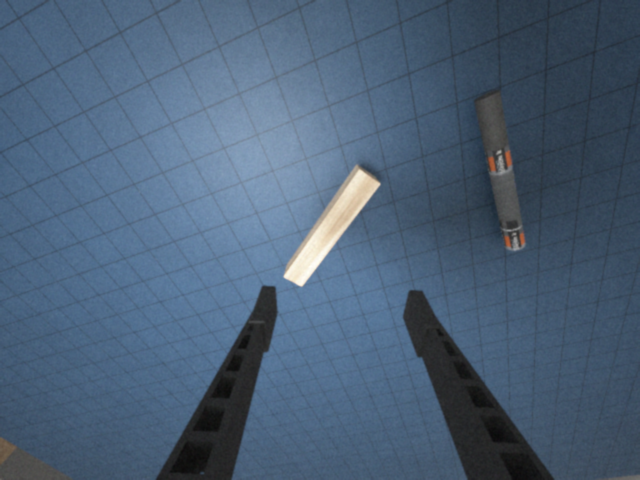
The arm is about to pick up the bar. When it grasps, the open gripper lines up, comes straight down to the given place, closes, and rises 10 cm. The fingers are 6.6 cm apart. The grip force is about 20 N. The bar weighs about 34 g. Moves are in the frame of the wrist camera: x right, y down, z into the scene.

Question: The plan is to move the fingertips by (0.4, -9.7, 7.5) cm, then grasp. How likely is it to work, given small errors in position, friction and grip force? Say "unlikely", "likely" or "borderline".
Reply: unlikely

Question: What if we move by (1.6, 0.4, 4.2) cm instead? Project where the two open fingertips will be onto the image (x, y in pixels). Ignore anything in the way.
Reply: (310, 291) and (407, 294)

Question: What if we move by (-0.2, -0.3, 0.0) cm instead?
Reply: (273, 294) and (401, 298)

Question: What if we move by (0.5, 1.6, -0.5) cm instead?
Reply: (285, 334) and (419, 339)

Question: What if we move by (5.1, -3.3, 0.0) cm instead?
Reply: (376, 236) and (505, 239)
